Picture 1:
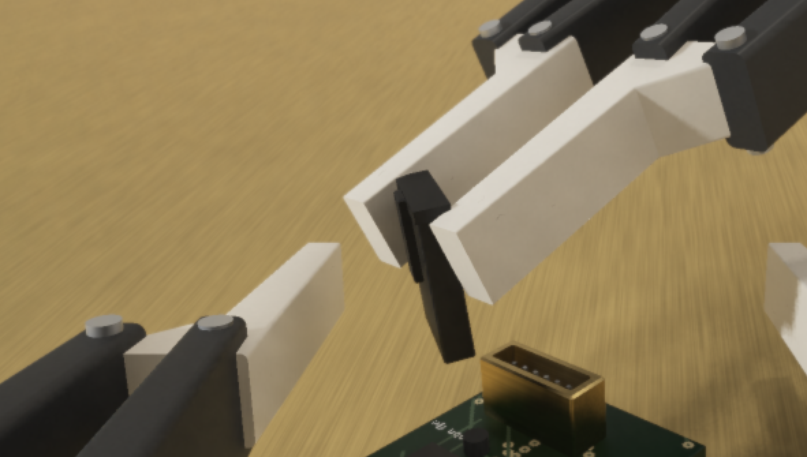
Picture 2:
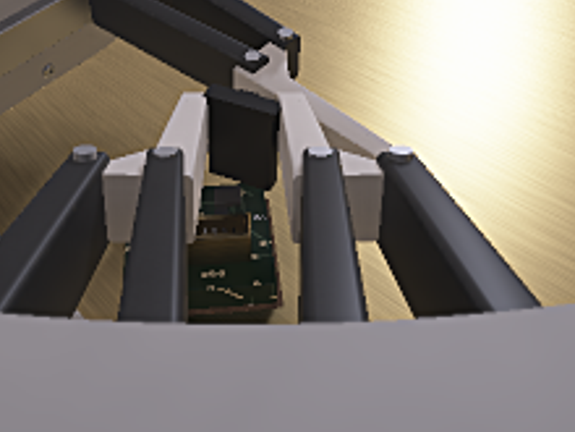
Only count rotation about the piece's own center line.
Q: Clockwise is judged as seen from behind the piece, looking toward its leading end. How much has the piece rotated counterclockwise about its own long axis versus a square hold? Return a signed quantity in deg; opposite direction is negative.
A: -25.5

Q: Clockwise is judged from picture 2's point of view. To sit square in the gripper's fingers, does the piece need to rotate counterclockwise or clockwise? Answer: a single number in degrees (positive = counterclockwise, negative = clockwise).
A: 25.5
